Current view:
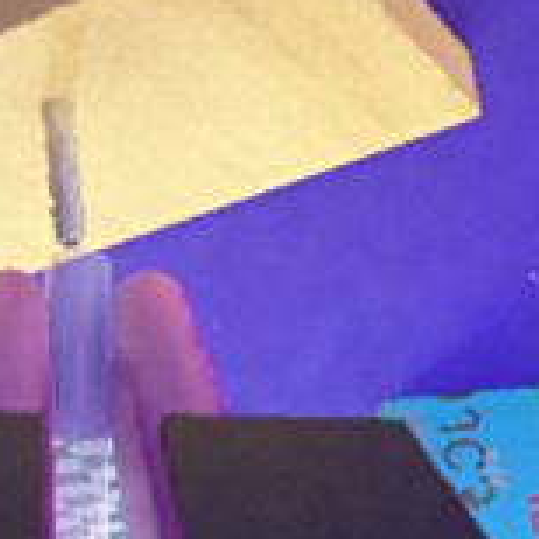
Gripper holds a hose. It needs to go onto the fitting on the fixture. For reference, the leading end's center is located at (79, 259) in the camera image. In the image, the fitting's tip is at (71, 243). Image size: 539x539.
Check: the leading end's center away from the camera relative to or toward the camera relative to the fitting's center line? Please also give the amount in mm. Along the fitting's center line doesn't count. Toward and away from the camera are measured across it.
1 mm away
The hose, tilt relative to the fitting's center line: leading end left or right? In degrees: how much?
6° right
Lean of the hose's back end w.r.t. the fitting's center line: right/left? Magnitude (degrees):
6° left
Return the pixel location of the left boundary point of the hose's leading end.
(48, 259)
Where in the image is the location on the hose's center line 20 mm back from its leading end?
(76, 434)
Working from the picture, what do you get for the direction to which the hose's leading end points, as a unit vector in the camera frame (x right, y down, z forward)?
[0.02, -0.95, 0.31]
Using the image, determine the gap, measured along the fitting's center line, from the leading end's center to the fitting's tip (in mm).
2
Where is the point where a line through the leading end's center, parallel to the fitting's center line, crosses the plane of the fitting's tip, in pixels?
(77, 246)
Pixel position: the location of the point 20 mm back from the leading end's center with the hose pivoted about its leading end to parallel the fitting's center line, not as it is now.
(96, 432)
